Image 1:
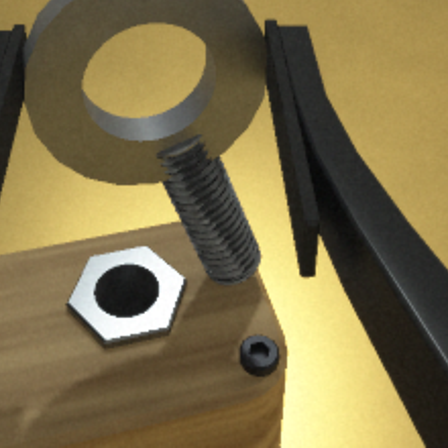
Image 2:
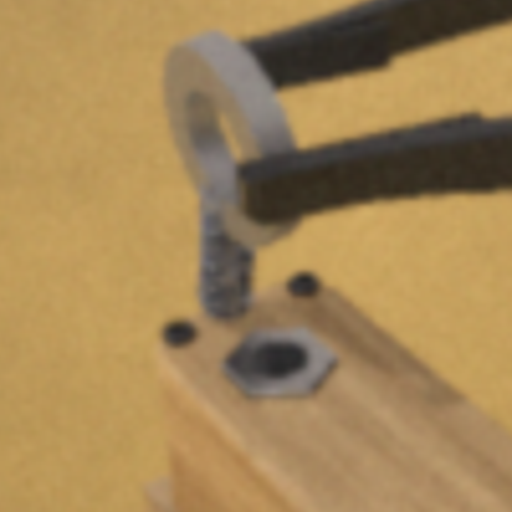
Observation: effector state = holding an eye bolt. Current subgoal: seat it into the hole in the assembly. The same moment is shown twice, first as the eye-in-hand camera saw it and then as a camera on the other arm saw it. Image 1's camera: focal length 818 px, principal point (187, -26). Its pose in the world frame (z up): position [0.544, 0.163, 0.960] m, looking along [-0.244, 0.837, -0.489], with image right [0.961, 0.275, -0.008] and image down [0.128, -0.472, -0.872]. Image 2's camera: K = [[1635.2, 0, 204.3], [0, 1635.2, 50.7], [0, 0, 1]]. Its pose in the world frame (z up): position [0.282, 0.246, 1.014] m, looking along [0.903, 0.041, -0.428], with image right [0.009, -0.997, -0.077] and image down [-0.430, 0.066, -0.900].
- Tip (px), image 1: (234, 262)
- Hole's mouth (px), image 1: (127, 290)
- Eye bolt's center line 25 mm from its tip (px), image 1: (184, 154)
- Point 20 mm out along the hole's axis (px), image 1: (121, 200)
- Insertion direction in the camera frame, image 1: [0.01, 0.87, 0.49]
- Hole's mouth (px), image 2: (278, 358)
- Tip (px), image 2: (225, 300)
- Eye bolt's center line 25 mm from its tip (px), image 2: (228, 207)
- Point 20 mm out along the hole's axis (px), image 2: (271, 258)
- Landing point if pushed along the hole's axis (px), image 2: (226, 307)
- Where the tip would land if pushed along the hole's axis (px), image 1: (234, 269)
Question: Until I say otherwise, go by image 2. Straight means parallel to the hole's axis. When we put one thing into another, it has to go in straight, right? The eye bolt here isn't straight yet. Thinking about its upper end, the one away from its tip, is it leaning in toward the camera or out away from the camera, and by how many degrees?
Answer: In toward the camera, 18 degrees.
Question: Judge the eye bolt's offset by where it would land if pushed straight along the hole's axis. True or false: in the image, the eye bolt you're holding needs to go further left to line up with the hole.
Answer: False
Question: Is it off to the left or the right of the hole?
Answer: left
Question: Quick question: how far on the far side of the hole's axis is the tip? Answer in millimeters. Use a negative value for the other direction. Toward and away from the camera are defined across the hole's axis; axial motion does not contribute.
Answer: 16.2
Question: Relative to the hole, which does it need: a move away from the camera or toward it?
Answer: toward
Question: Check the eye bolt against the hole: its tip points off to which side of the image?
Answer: Left
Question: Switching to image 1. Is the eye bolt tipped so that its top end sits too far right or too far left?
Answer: left
